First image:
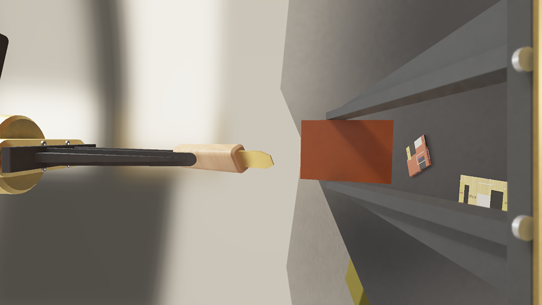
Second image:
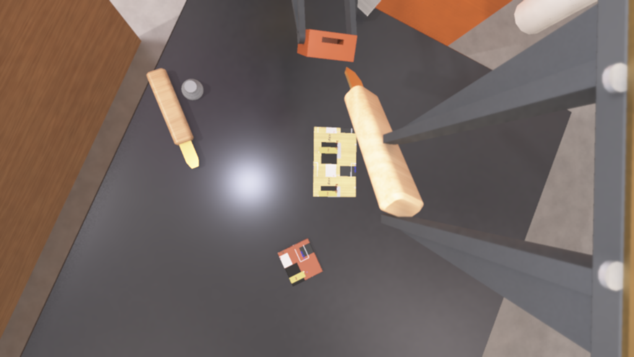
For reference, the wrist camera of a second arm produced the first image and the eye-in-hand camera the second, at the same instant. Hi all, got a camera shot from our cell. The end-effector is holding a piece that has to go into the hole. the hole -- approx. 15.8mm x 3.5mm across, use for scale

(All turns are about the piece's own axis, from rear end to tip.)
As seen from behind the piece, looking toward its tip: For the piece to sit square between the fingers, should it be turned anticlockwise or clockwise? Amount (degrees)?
27 degrees anticlockwise
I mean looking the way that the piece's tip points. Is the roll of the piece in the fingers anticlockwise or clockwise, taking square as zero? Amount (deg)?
27 degrees clockwise
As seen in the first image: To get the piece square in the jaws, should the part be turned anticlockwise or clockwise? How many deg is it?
27 degrees clockwise
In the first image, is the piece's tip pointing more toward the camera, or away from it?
Toward
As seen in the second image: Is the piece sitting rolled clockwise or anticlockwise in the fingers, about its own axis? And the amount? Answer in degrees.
27 degrees clockwise
